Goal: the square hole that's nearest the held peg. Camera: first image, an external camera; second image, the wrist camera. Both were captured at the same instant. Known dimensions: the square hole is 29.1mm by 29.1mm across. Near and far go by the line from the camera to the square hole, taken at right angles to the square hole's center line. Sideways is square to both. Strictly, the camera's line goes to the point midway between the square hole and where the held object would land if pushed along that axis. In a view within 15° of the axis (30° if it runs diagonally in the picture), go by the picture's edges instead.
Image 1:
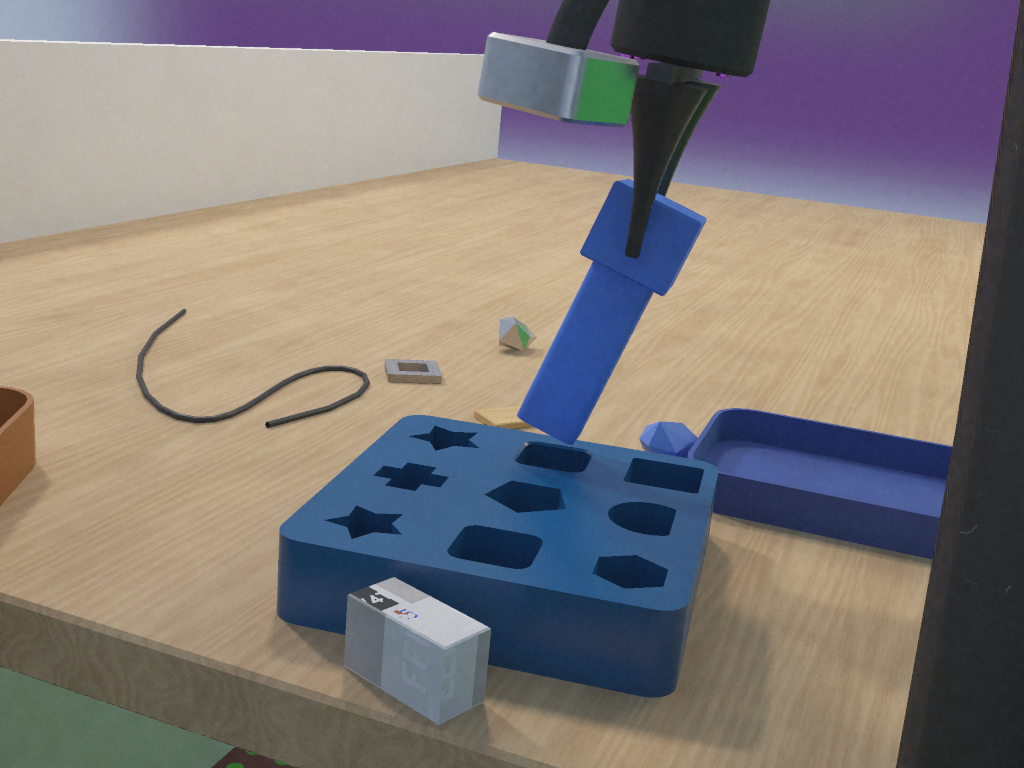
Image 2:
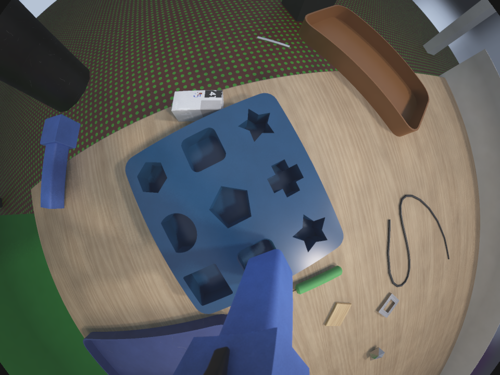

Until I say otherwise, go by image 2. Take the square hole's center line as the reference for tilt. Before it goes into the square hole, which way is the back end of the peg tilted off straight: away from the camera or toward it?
The back end is tilted 6° away from the camera.

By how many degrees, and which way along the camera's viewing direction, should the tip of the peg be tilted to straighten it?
6° away from the camera

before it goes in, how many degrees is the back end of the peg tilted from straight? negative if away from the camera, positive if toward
-6°

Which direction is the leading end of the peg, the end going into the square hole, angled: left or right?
right

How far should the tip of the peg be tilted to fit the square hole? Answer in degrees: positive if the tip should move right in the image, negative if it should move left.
-19°

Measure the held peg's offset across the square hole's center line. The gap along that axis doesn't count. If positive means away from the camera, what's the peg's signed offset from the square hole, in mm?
+3.6 mm

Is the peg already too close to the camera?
No

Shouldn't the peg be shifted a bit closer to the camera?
Yes

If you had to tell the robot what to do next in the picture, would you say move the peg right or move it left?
I'd say move it left.

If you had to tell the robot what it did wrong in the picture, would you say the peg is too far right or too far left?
I'd say it's too far right.

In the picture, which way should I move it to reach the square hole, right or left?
left
